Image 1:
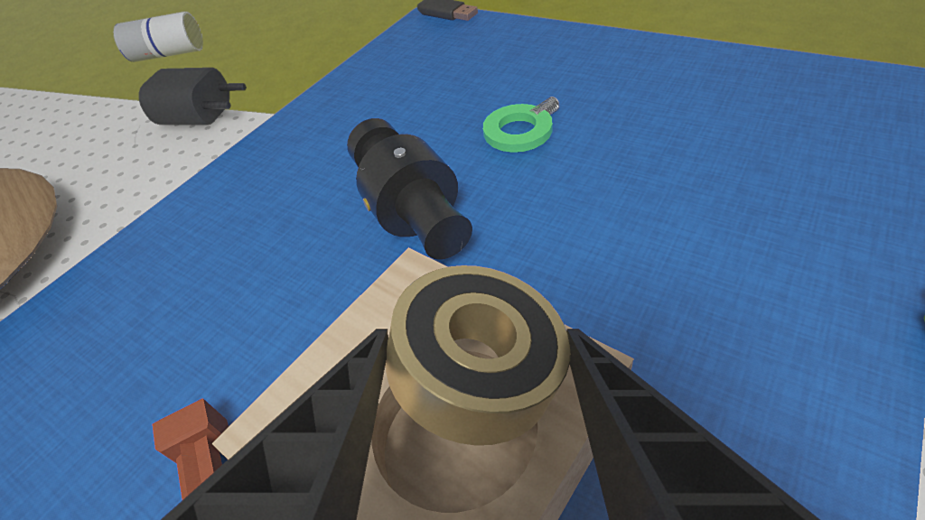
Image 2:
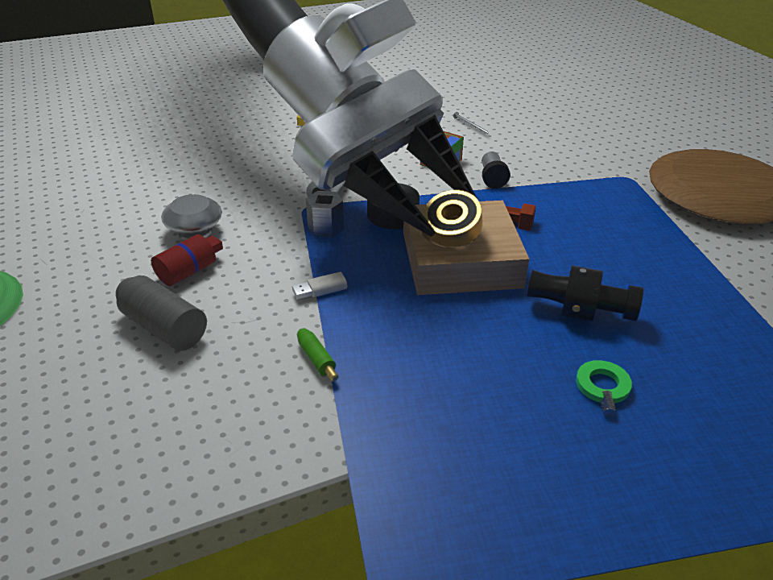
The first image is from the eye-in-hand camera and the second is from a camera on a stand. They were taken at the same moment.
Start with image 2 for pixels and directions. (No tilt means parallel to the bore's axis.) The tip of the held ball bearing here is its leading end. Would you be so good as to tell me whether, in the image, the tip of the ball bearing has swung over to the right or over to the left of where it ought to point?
It has swung 8° over to the right.
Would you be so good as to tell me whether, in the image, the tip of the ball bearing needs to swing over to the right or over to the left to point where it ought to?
It needs to swing 8° over to the left.
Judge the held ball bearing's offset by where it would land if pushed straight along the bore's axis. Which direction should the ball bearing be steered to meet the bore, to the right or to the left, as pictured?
It should be steered to the left.
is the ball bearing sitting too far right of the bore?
yes
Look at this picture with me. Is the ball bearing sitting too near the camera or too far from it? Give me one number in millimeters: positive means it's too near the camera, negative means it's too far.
+10.6 mm
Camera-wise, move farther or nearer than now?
Farther
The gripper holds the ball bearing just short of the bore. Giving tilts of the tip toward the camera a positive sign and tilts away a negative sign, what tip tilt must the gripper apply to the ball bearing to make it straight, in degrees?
+18°
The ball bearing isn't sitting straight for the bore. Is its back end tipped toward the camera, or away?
Toward
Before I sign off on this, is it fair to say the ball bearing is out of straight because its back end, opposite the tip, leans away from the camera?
No
